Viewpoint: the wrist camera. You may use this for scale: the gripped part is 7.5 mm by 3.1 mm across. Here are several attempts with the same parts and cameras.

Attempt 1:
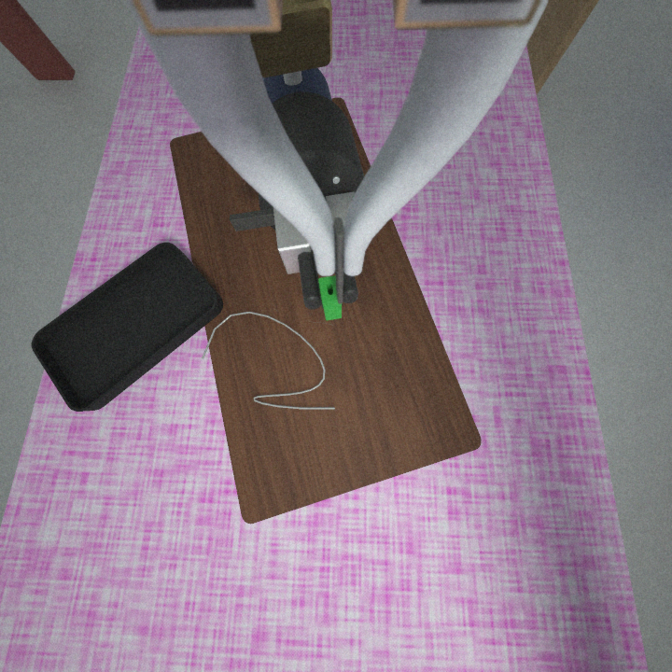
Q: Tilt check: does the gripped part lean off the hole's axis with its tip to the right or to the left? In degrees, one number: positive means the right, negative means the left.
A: 0
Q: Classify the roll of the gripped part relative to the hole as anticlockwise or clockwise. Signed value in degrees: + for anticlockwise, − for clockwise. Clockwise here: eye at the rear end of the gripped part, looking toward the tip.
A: 0
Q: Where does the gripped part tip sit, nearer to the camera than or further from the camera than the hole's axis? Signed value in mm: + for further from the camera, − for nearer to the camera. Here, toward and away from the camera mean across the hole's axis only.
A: -7.6
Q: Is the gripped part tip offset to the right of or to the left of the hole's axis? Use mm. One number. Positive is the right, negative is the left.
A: +5.5
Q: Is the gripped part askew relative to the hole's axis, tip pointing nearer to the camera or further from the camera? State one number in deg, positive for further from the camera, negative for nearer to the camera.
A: 0
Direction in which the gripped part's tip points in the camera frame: [0.02, 0.22, 0.98]

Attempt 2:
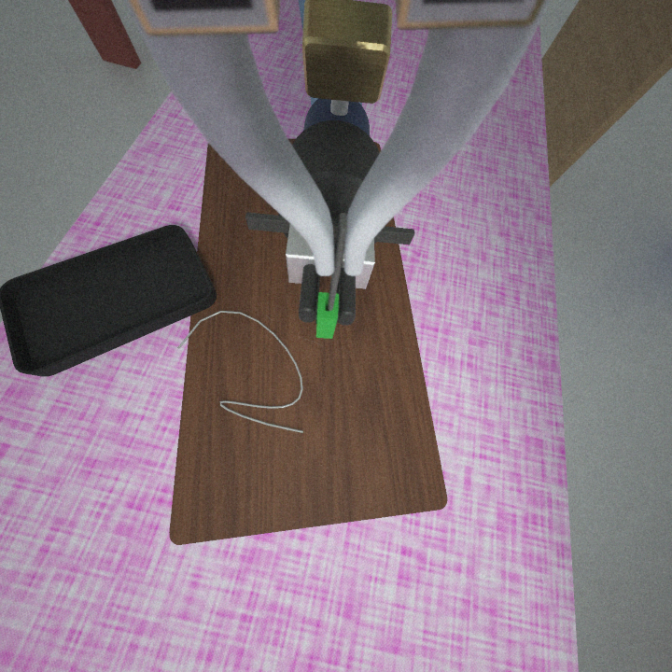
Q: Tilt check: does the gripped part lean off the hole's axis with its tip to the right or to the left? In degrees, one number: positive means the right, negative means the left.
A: 0
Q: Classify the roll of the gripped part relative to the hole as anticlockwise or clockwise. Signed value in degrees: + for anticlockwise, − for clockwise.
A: +3
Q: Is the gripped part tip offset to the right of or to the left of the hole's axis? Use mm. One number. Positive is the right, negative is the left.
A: +1.4
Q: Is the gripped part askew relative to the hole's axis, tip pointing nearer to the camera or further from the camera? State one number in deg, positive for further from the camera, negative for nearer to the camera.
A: 0
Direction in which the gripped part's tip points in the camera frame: [-0.09, 0.31, 0.95]

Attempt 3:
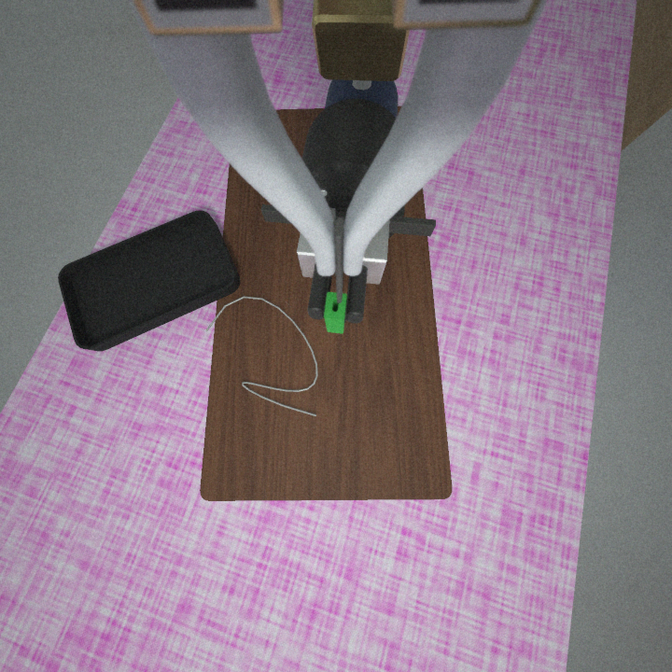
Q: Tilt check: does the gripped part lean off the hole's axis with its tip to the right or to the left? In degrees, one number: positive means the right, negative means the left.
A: 0
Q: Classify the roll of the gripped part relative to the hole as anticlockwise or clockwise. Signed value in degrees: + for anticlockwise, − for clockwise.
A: +1
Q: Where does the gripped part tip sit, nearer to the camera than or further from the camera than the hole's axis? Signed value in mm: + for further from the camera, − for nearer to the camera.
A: +4.5
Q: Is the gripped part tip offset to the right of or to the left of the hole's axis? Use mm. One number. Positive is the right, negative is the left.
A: +2.7
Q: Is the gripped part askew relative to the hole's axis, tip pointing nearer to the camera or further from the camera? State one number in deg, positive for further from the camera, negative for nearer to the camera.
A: 0
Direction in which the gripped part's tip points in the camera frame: [0.02, 0.20, 0.98]

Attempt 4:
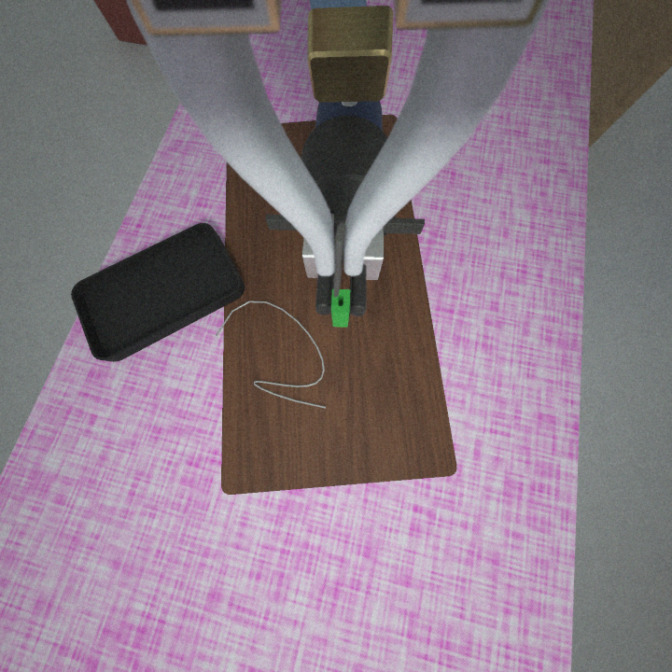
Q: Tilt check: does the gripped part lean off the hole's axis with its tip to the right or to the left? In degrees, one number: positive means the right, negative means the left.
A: -2
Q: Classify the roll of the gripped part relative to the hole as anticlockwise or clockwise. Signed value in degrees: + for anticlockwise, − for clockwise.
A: -9
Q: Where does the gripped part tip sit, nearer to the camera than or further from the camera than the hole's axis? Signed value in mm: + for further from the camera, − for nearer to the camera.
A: -0.8
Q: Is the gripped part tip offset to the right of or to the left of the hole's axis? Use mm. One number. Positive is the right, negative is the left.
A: -2.6
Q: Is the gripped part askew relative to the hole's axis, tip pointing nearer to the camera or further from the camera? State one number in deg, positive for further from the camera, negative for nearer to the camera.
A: +6
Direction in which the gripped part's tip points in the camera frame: [-0.02, 0.12, 0.99]

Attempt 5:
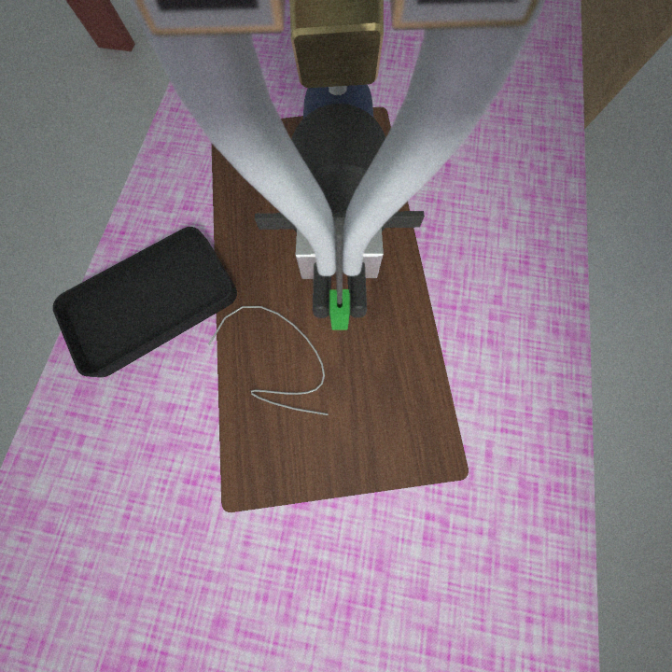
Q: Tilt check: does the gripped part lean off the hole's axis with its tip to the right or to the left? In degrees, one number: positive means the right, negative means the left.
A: 0
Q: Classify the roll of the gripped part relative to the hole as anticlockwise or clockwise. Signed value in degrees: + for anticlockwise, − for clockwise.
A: 0
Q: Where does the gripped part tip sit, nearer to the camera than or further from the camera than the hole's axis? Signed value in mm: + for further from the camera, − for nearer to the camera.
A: 0.0
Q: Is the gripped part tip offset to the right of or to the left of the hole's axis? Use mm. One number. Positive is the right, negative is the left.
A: 0.0
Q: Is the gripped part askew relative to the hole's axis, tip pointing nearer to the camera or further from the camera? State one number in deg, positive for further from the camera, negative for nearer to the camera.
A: 0
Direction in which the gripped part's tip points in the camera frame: [0.02, 0.22, 0.98]

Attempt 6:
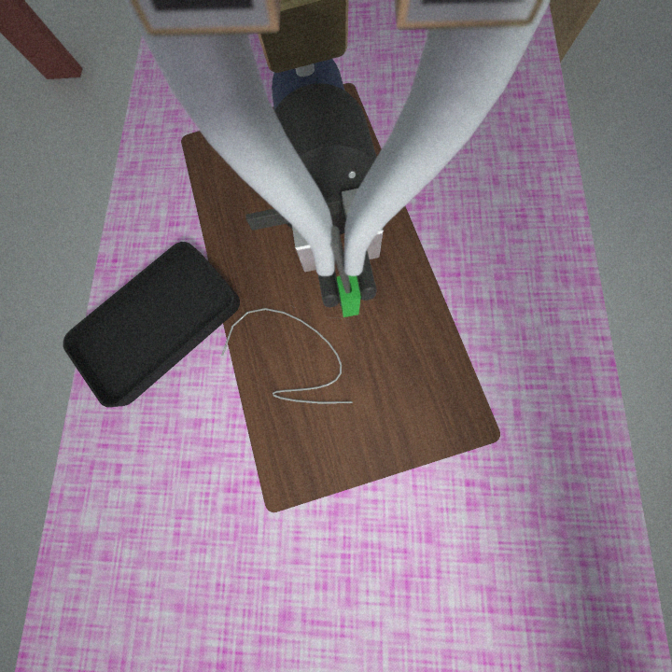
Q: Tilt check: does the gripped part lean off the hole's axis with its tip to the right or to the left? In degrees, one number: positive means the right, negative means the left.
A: +3
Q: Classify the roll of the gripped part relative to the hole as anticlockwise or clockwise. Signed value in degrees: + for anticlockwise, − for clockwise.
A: -11
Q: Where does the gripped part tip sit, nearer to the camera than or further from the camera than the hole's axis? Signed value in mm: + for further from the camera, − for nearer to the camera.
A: -1.7
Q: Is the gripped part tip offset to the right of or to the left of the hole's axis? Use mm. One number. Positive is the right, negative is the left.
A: -0.6
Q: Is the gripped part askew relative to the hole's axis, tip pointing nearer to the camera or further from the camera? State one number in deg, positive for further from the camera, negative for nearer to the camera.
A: +6
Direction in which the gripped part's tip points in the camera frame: [0.11, 0.07, 0.99]

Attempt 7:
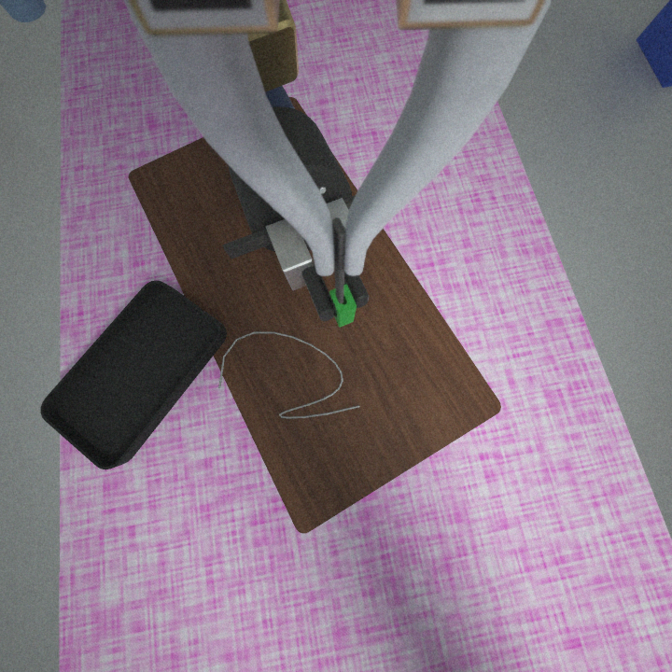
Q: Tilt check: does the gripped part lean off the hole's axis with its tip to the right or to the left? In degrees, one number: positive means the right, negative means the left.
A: 0
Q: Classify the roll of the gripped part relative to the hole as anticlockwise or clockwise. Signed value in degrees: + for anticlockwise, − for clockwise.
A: 0
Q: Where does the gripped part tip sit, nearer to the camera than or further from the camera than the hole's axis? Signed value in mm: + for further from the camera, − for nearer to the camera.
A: -2.4
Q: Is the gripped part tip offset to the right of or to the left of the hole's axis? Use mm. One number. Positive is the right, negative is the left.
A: -2.2
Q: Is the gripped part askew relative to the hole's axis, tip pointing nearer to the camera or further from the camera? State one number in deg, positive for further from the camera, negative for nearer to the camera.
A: -2
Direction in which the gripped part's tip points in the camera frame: [0.02, 0.22, 0.98]

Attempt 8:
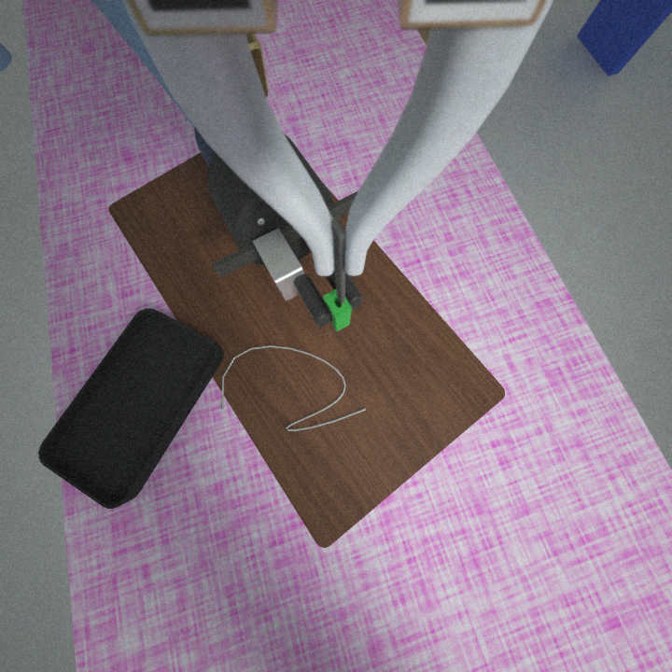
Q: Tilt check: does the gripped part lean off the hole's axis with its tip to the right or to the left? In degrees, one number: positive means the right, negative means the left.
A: +1
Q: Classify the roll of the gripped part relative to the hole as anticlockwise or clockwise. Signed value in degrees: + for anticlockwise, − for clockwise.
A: -3
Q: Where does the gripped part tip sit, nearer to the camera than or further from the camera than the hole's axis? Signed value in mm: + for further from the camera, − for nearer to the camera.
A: -0.9
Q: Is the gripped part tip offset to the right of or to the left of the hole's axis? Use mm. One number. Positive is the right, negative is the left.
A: +2.2
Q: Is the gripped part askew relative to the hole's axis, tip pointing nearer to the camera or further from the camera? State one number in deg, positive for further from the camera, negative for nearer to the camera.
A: 0
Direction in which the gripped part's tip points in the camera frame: [0.03, 0.21, 0.98]
